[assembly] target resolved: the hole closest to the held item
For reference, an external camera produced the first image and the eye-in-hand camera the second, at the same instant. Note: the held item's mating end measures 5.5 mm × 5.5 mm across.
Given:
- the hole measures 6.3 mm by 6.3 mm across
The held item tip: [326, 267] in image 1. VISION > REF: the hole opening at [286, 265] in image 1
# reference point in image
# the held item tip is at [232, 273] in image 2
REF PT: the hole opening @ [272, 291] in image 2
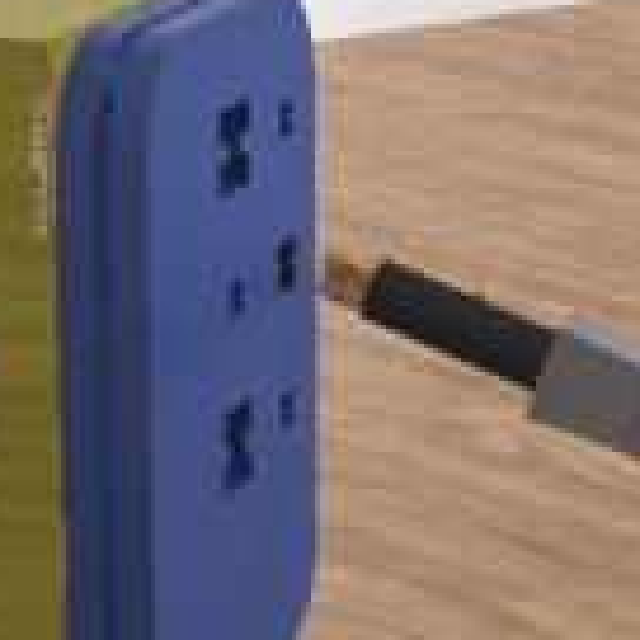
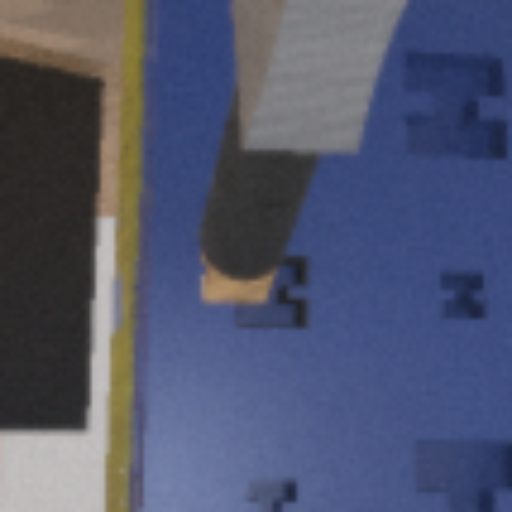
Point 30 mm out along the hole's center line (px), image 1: [516, 282]
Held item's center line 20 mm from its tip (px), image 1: [470, 329]
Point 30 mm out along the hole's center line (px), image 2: [355, 243]
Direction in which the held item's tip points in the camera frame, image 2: [-0.19, 0.61, 0.77]
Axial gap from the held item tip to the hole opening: 0.0038 m
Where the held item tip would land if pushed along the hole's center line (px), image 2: [225, 279]
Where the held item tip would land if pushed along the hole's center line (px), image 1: [298, 265]
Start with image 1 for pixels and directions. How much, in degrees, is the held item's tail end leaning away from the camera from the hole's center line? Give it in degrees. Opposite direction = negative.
6.5
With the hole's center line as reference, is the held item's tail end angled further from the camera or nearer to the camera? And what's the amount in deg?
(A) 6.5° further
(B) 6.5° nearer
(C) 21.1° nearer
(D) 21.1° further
A
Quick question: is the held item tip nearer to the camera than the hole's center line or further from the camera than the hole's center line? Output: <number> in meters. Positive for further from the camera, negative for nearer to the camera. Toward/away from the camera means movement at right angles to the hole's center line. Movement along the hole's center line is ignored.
0.0046
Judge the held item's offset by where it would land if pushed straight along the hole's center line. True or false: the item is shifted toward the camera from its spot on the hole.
False
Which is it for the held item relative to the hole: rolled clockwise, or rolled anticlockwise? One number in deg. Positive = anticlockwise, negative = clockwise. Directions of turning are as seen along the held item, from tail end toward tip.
0.9
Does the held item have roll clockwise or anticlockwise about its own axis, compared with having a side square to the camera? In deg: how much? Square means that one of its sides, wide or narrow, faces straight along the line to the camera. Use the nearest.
Hard to tell from this view: somewhere between 15.0° clockwise and 36.0° anticlockwise. A closer look or another angle would help.
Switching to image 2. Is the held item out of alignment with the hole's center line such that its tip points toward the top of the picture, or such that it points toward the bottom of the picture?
Down
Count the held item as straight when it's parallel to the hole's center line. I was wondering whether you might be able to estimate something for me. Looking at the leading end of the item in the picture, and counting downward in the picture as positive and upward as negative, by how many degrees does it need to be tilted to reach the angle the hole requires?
-19.9°
